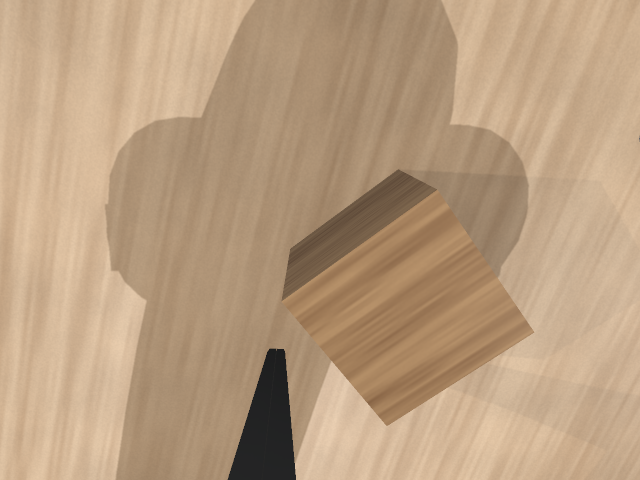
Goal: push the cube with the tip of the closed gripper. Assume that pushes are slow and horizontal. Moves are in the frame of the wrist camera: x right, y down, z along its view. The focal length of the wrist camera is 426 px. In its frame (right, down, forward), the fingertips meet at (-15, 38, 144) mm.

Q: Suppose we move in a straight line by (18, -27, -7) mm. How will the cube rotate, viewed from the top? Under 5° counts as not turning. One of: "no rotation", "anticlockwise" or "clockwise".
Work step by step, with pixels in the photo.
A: The push goes from (276, 352) to (329, 274).
In the photo, it goes mostly up.
The center of mass is at (393, 284). Projected to the push's height, it's at (388, 274).
The push's line passes left of the center of mass.
Pushing up, left of the center of mass, turns it clockwise.
Answer: clockwise

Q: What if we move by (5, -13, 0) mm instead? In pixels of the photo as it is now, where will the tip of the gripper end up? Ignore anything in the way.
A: (292, 315)
